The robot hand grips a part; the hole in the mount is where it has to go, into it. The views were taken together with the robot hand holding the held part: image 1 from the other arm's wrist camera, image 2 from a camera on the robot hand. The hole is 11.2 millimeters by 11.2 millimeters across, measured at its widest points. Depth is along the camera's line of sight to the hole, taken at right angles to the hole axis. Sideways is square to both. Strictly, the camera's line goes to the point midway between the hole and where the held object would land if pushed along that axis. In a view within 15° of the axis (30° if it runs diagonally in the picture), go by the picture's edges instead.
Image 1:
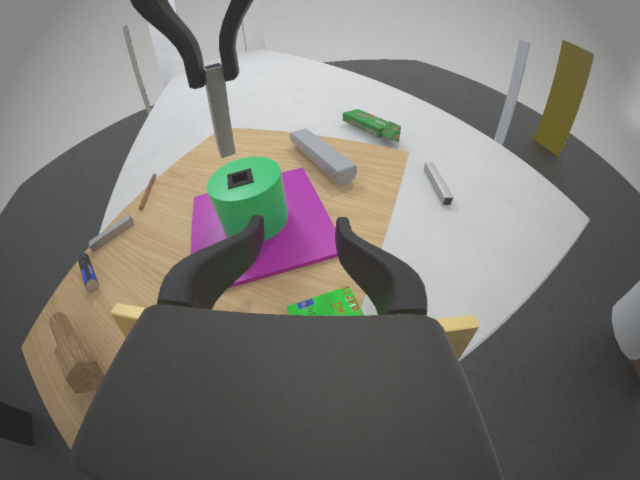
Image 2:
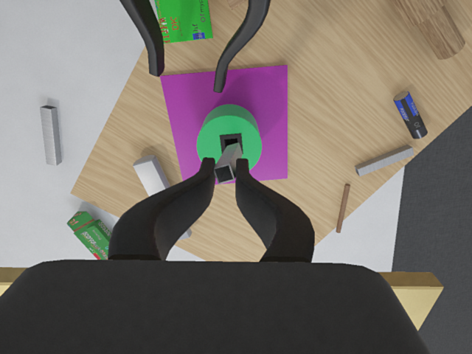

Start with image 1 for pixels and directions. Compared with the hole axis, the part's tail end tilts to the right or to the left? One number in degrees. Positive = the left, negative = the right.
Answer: -4.1
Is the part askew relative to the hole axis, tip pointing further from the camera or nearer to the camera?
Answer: Further
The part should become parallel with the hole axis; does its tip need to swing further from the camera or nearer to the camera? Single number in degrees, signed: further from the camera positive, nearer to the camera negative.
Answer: -9.2
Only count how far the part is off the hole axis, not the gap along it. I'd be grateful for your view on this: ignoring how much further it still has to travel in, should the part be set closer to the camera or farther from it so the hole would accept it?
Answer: farther
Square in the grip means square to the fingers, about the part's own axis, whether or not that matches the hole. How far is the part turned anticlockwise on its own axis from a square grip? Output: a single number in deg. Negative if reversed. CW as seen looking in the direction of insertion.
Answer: 18.9
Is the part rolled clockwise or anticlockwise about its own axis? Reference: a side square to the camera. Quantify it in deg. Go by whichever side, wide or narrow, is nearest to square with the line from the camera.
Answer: Hard to tell from this view: probably between 3.0° anticlockwise and 34.0° anticlockwise. A closer look or another angle would help.
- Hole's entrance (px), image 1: (239,177)
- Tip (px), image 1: (226,152)
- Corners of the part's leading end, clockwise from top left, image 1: (217,150), (231,146), (236,153), (221,158)
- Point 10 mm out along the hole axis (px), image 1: (236,165)
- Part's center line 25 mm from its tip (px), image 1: (220,119)
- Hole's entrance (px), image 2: (231,145)
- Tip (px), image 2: (234,150)
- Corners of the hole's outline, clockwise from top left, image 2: (224,139), (237,138), (238,150), (225,151)
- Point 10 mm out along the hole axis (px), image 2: (231,149)
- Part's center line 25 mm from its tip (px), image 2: (231,158)
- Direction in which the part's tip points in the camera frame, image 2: [0.06, -0.34, 0.94]
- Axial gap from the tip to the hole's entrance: 24.4 mm
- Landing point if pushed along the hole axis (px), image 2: (234,139)
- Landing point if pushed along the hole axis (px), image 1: (235,181)
